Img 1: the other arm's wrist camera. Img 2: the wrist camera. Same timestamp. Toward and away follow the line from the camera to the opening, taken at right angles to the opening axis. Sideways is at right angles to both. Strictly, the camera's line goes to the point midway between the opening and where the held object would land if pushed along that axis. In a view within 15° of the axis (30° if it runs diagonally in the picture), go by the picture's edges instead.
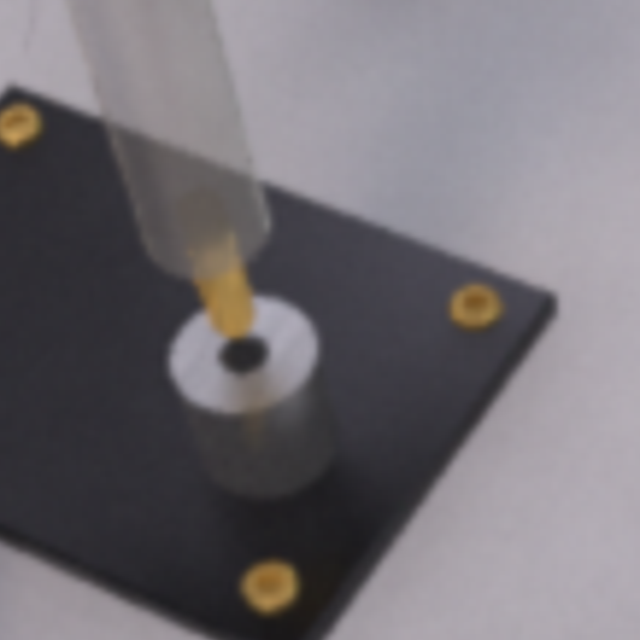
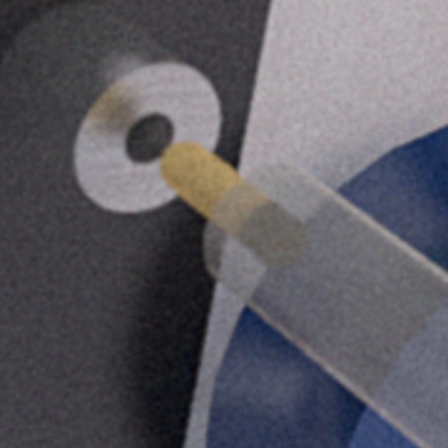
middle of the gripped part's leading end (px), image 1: (234, 323)
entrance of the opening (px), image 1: (243, 353)
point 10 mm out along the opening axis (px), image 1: (221, 278)
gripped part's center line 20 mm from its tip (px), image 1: (186, 159)
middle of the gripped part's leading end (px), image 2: (177, 160)
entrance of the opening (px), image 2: (149, 138)
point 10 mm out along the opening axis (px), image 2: (219, 192)
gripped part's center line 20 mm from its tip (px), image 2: (329, 277)
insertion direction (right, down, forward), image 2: [-0.69, -0.39, 0.61]
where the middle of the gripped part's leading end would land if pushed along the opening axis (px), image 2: (149, 138)
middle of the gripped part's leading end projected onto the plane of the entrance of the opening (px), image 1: (243, 353)
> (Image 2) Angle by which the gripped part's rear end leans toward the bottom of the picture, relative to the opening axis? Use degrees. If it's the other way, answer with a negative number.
0
